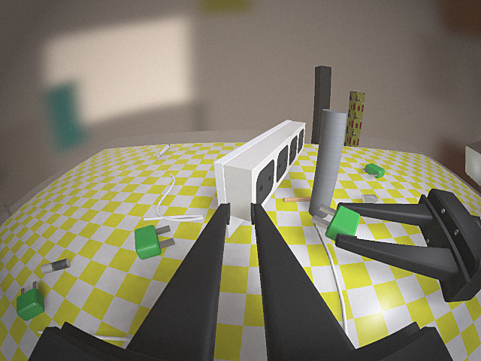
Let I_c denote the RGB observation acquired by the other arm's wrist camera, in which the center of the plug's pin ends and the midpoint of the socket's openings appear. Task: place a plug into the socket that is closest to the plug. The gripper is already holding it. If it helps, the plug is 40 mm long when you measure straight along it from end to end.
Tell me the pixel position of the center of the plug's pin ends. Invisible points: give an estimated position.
(316, 212)
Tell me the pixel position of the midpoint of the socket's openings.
(266, 183)
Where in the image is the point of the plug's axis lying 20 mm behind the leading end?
(335, 221)
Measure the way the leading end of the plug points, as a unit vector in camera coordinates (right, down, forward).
[-0.76, -0.37, 0.54]
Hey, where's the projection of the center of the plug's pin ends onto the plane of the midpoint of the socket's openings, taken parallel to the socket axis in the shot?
(265, 199)
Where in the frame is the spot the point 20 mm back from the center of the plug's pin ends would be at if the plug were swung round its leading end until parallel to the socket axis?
(337, 217)
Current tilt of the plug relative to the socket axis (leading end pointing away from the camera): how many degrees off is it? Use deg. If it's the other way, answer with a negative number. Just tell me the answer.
7
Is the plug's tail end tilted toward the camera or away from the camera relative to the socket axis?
toward
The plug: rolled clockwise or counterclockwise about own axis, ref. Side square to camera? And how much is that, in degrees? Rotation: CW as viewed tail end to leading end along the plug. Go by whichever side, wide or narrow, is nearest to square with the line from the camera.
35° counterclockwise
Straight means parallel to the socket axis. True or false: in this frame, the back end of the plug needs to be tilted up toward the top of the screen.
True
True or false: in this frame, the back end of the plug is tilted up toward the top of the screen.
False
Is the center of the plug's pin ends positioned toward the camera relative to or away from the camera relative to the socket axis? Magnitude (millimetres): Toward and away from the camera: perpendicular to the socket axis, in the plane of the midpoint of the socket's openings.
Can't tell exactly from this view: somewhere between 6.0 mm away and 20.0 mm away. I'd look again from closer, or from another side.
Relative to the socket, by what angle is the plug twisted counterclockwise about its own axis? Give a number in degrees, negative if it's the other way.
-1
